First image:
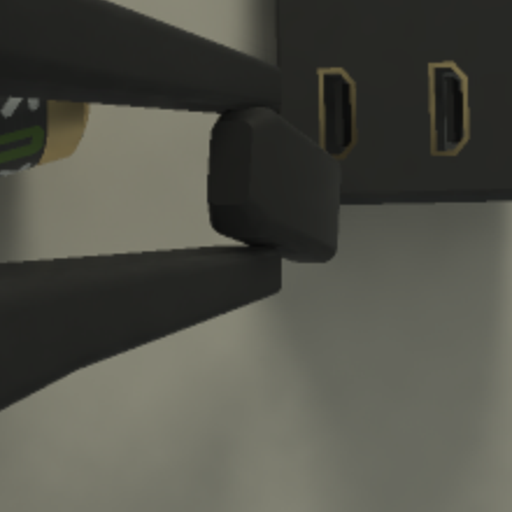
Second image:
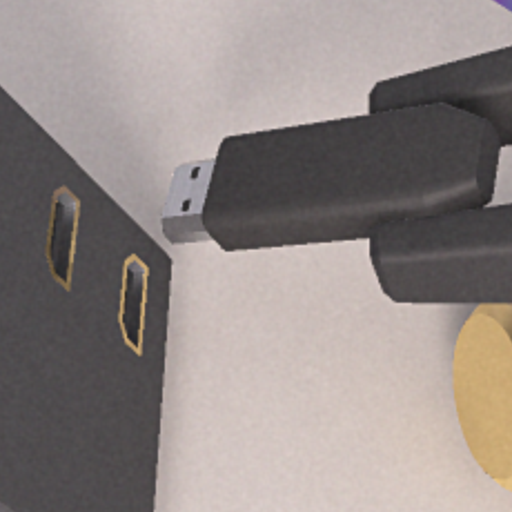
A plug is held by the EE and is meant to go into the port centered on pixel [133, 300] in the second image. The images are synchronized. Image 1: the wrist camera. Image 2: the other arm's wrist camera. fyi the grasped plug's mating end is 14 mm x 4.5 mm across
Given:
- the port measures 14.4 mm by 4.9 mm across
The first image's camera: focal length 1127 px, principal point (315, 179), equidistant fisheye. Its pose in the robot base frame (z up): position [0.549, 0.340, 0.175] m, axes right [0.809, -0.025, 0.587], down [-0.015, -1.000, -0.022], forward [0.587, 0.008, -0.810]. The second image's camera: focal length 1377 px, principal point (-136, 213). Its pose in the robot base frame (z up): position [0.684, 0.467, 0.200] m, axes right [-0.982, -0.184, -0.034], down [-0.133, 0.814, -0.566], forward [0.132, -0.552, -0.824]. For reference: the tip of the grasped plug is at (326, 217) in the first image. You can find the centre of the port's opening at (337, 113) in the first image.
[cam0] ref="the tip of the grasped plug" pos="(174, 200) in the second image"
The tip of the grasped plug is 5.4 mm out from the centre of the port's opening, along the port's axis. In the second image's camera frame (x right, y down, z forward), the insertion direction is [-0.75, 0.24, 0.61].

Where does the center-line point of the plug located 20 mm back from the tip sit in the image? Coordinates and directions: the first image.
(293, 198)
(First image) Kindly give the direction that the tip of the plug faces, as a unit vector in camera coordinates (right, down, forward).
[0.27, 0.18, 0.95]
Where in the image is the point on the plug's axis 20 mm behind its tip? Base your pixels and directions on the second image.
(289, 185)
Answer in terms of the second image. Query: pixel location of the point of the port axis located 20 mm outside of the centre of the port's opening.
(253, 272)
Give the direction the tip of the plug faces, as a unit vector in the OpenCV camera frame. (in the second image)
[-0.70, 0.10, 0.70]
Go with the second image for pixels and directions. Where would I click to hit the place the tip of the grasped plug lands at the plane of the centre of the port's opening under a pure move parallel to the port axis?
(144, 208)
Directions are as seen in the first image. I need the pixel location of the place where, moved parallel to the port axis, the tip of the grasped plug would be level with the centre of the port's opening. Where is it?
(334, 216)
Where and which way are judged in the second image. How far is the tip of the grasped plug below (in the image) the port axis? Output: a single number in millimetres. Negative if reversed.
-13.6
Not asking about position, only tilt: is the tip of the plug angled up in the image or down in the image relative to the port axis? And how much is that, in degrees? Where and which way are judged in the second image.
8° up
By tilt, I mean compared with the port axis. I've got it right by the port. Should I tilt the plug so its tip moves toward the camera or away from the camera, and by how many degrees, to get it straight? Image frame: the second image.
Tip toward the camera, 7°
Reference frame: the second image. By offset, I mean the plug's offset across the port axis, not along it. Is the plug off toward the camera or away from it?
away
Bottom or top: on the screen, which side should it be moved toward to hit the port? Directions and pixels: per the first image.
top
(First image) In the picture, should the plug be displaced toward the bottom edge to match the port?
No
